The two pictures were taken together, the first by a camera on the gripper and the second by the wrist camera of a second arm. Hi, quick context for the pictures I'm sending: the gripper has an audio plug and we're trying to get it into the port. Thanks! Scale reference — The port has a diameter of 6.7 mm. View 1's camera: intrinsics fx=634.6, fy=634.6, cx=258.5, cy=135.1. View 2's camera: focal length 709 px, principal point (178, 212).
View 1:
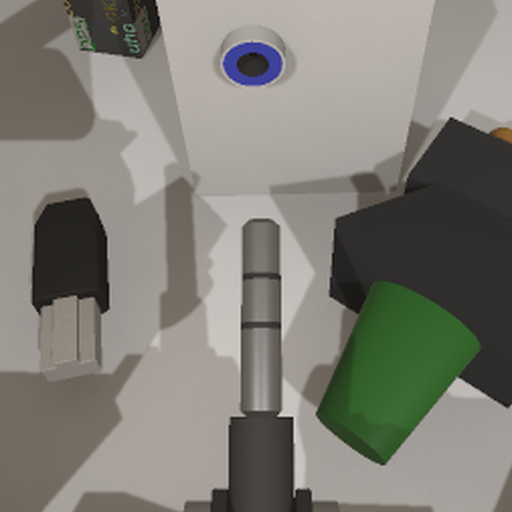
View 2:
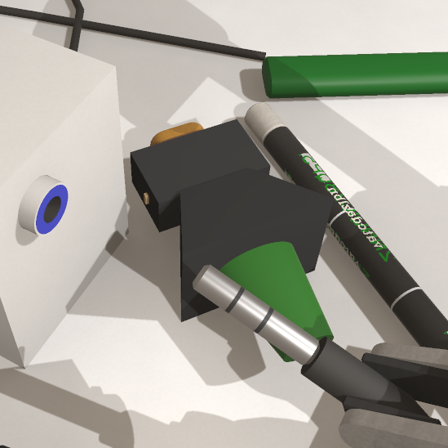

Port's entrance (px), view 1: (252, 64)
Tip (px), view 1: (261, 221)
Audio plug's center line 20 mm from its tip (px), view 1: (261, 346)
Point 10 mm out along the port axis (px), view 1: (252, 100)
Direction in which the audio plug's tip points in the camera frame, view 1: [0.00, -0.92, 0.38]
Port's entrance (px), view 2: (52, 209)
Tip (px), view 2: (198, 274)
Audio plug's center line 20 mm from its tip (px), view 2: (274, 328)
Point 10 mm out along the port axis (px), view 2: (88, 226)
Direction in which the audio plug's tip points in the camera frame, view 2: [-0.82, -0.57, 0.05]
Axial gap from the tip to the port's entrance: 37.1 mm
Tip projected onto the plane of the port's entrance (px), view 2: (56, 209)
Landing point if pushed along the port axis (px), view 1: (260, 69)
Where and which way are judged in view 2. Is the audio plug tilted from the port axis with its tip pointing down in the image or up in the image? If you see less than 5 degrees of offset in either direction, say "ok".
Up
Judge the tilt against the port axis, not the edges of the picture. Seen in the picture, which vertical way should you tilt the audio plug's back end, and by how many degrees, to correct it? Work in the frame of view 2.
Up, 10°
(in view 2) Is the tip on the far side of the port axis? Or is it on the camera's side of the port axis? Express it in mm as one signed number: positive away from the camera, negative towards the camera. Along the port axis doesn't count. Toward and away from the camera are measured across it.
1.9
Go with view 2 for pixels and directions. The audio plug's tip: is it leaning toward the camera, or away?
toward
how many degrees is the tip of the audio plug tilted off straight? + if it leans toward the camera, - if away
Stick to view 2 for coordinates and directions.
+15°
